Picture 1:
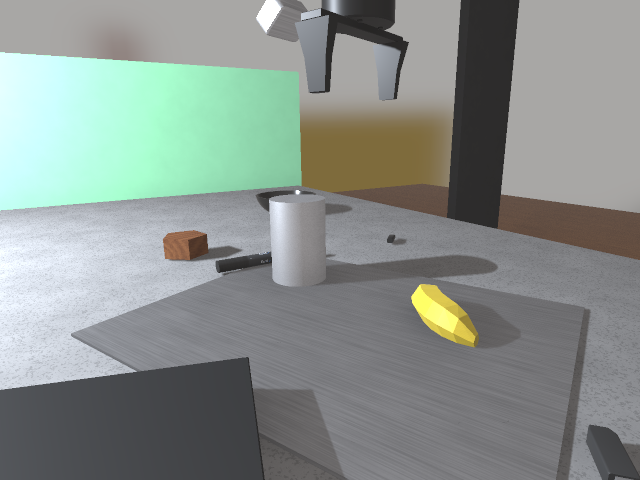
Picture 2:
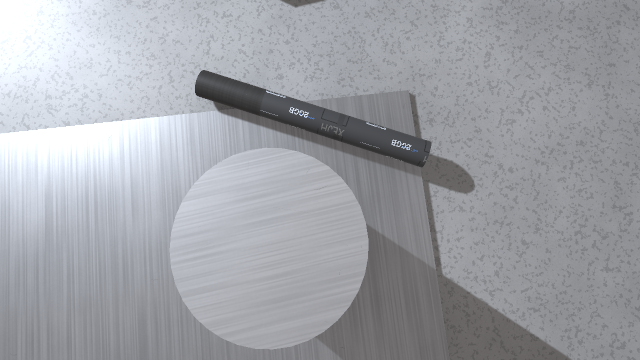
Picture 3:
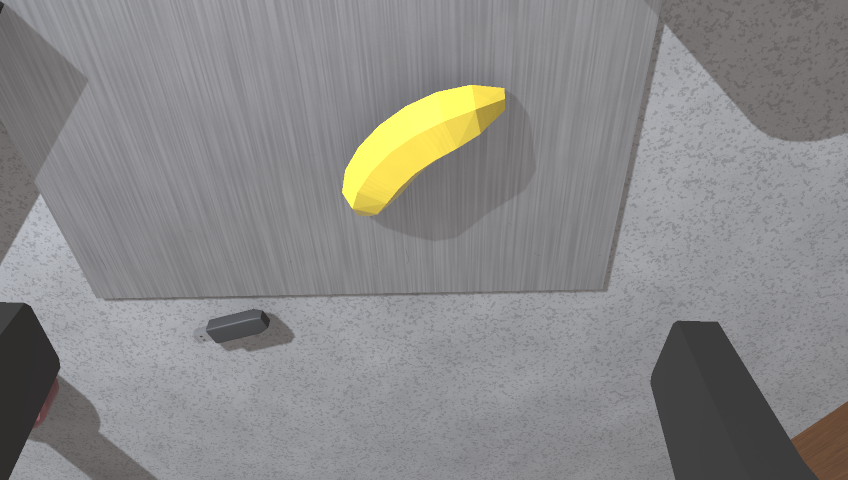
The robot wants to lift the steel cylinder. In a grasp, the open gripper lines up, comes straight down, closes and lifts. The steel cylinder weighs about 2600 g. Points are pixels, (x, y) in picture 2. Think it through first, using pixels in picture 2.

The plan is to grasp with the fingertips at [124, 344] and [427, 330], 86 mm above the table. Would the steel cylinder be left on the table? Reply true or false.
Way in: clear.
The fingers overlap it by 13 mm from their tips.
They meet a corner or a slope.
That's too steep for friction to hold.
Answer: true
